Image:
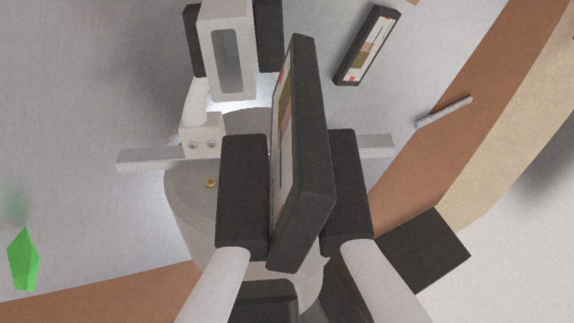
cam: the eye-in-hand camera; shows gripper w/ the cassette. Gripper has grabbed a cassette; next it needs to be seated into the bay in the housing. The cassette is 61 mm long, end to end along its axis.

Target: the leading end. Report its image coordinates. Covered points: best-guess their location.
(292, 68)

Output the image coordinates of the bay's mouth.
(227, 62)

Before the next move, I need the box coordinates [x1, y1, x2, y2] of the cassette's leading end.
[273, 33, 313, 100]

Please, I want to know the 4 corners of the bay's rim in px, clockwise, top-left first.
(209, 30), (235, 28), (244, 92), (221, 93)

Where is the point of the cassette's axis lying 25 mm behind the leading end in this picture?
(293, 118)

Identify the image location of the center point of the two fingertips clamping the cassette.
(288, 143)

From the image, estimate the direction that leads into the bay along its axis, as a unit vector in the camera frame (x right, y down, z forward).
[-0.05, -0.76, 0.64]

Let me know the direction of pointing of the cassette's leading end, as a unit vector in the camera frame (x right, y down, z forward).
[-0.02, -0.67, 0.75]

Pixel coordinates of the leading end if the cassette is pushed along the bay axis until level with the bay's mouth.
(291, 62)

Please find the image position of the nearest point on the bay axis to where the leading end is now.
(227, 68)

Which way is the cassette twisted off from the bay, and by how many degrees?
Clockwise, 19°

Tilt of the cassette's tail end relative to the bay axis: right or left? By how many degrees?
2° left

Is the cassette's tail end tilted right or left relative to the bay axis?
left

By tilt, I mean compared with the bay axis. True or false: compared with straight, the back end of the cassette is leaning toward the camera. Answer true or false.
true

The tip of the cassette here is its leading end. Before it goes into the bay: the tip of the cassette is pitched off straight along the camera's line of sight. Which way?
Away from the lens

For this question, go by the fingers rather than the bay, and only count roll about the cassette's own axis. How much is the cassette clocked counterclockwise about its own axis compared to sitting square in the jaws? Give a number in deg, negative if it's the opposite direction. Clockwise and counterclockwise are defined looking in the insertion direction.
-19

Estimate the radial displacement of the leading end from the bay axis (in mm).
19
